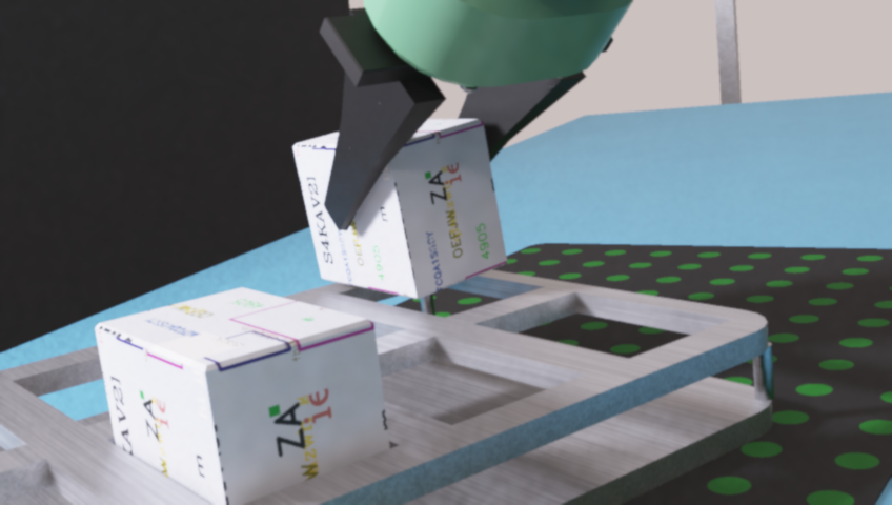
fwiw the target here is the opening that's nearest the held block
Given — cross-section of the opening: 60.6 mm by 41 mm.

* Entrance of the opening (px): (437, 290)
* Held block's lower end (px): (412, 272)
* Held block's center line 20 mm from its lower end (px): (400, 216)
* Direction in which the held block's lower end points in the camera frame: [0.18, 0.95, 0.25]
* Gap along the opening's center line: 4.3 mm
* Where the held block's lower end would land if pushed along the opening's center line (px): (413, 284)
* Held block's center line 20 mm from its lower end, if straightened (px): (405, 215)
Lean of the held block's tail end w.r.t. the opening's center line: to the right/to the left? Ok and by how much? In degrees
4° left
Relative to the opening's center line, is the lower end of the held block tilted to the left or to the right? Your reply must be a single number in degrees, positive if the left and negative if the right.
-4
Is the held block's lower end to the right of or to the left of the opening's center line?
Left
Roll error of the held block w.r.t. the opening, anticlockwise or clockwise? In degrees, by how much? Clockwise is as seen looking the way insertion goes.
0°
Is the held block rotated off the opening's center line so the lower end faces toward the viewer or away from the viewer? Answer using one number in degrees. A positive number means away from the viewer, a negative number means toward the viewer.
3
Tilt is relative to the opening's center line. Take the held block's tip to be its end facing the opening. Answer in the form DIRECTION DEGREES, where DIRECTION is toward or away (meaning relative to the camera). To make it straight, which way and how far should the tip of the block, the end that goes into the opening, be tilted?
toward 3
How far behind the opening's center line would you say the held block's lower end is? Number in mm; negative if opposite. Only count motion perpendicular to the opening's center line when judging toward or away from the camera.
12.5
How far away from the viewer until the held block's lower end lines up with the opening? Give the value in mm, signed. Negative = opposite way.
-12.5
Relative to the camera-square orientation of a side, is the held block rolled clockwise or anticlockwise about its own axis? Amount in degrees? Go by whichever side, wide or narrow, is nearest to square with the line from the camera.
33° anticlockwise
